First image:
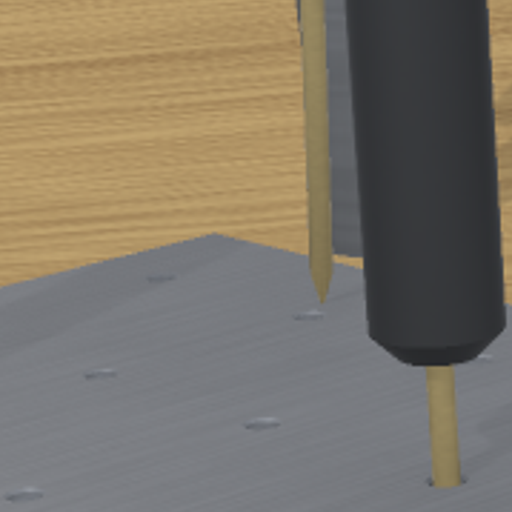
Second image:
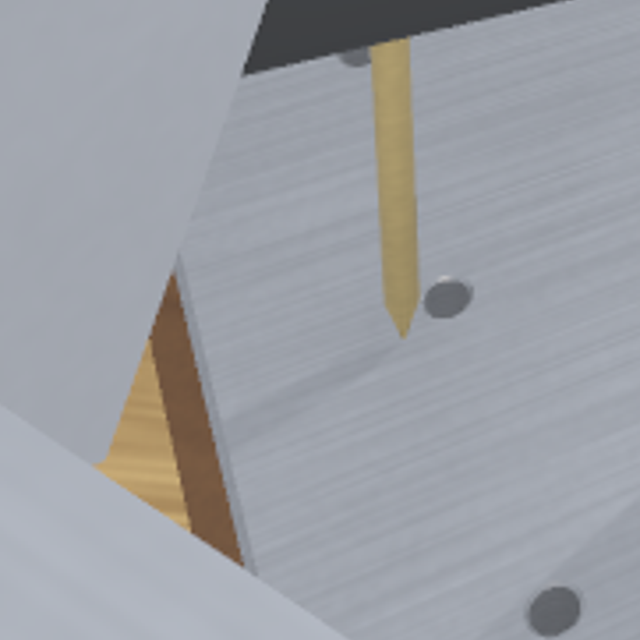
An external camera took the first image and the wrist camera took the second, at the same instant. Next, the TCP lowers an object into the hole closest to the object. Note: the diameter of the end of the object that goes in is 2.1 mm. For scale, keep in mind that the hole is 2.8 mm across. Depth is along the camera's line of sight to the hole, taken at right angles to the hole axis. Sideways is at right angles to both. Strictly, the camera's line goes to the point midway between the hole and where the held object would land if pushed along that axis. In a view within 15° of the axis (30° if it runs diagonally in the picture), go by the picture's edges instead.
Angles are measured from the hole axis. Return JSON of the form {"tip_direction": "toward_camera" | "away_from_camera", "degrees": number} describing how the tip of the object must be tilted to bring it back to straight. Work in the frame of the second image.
{"tip_direction": "away_from_camera", "degrees": 13}
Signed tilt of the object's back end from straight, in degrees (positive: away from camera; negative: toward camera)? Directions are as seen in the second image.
+13°
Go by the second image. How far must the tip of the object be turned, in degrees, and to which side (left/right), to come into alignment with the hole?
5 degrees, right
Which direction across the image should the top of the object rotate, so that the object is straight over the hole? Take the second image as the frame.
Left
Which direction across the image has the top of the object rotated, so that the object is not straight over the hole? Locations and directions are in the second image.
Right
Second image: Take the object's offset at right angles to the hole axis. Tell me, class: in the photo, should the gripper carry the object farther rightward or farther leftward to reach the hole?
It should carry it farther rightward.
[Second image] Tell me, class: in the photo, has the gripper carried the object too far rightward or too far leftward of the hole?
It has carried it too far leftward.
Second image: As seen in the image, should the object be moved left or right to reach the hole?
Right
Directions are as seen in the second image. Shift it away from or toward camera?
Away
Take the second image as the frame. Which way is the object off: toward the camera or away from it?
Toward the camera, 2.2 mm.
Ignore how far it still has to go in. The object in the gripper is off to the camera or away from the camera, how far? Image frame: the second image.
To the camera, 2.2 mm.
